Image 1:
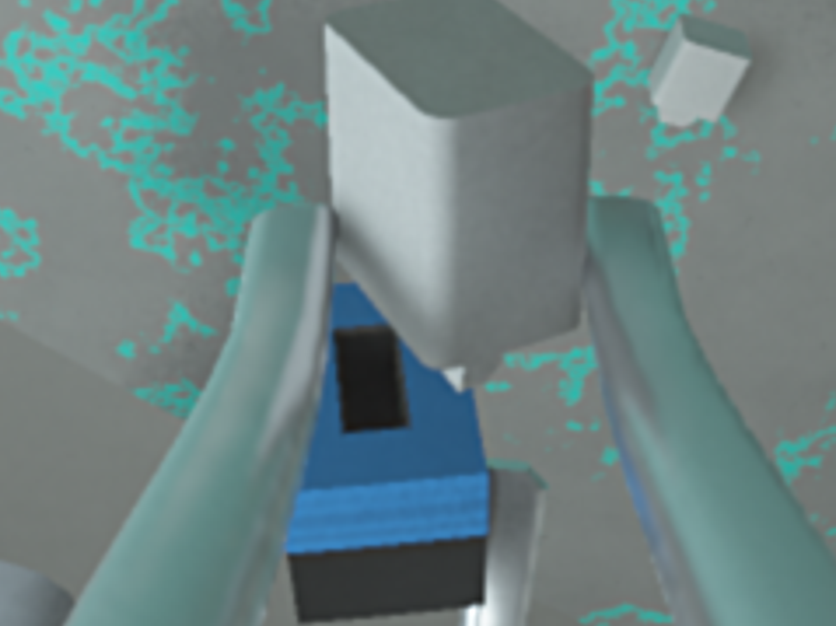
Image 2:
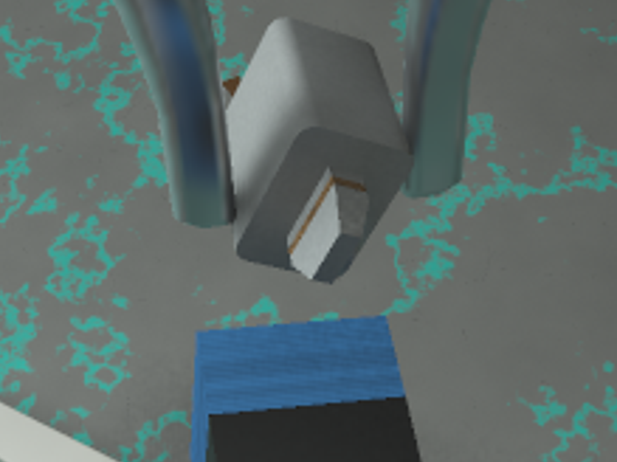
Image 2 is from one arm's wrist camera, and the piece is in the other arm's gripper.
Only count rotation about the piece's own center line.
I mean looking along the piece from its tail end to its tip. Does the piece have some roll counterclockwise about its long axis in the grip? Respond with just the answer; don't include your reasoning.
yes
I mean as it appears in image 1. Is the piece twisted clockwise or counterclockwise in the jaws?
counterclockwise
